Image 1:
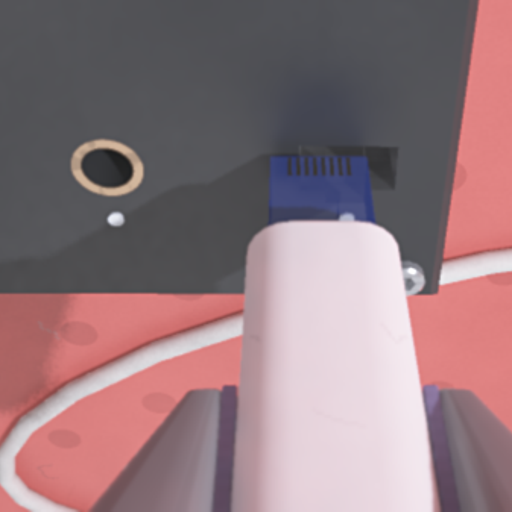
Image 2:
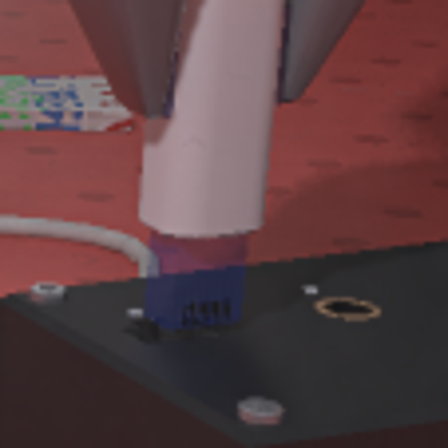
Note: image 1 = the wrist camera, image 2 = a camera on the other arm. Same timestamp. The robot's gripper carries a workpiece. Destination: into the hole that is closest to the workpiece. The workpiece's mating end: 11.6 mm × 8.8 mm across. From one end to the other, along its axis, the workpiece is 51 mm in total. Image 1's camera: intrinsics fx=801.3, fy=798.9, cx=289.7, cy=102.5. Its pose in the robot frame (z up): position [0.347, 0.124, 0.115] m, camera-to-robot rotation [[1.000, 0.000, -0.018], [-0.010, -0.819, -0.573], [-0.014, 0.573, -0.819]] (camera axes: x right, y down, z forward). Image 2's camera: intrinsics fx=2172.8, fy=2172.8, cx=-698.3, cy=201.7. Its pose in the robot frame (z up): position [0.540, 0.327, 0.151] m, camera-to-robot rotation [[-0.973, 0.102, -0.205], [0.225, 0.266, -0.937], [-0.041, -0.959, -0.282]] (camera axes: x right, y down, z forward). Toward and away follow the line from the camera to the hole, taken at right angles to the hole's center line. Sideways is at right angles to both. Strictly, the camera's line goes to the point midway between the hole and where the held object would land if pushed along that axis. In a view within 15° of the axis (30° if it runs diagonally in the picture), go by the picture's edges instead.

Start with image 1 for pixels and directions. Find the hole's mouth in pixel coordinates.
(348, 168)
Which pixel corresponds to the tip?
(318, 176)
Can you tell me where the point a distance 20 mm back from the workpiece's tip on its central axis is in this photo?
(323, 298)
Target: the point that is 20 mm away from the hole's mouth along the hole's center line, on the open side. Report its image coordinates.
(357, 291)
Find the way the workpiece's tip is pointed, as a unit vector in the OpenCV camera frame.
[0.00, -0.55, 0.84]
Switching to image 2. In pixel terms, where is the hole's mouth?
(168, 331)
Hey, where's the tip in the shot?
(191, 319)
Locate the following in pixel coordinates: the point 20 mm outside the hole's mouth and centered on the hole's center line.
(178, 201)
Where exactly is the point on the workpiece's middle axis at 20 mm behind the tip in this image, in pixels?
(202, 191)
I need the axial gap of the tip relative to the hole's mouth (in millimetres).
1.4
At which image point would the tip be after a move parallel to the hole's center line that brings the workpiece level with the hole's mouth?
(191, 328)
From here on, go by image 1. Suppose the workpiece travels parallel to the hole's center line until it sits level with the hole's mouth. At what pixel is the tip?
(318, 169)
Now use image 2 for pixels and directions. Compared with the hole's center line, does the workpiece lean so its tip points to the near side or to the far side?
Far side
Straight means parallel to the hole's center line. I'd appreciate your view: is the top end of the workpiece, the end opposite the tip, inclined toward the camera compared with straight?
Yes
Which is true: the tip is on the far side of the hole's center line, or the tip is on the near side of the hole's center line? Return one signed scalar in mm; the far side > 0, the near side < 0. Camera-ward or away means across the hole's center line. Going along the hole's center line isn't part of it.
2.3
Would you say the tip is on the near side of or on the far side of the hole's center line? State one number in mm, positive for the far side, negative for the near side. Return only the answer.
2.3
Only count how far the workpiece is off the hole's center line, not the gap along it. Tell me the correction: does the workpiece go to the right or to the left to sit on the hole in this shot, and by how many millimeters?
To the left, 3.0 millimeters
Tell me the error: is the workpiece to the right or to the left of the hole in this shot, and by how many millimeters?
To the right, 3.0 millimeters
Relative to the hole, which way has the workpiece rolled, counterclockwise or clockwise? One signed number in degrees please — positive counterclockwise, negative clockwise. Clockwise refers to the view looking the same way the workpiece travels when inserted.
-1
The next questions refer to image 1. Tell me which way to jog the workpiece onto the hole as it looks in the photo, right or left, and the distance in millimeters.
Right, 3.8 millimeters
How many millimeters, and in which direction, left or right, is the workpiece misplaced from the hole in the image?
3.8 mm, left
